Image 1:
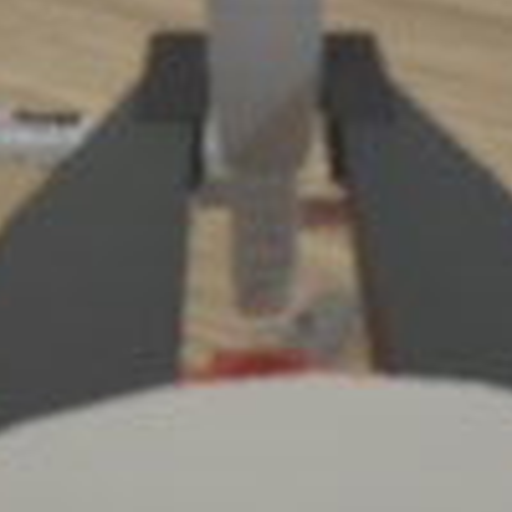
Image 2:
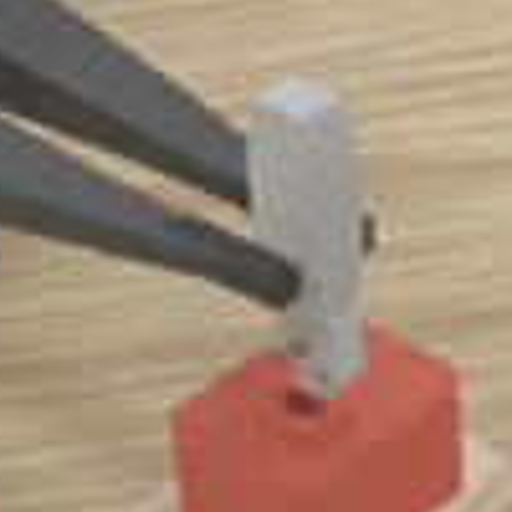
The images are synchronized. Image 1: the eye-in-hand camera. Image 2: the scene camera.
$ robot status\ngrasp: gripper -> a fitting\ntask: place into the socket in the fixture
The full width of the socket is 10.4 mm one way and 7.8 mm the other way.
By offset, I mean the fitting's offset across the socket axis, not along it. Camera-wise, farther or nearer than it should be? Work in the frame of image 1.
Farther
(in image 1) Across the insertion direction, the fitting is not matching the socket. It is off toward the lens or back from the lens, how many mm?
Back from the lens, 6.2 mm.
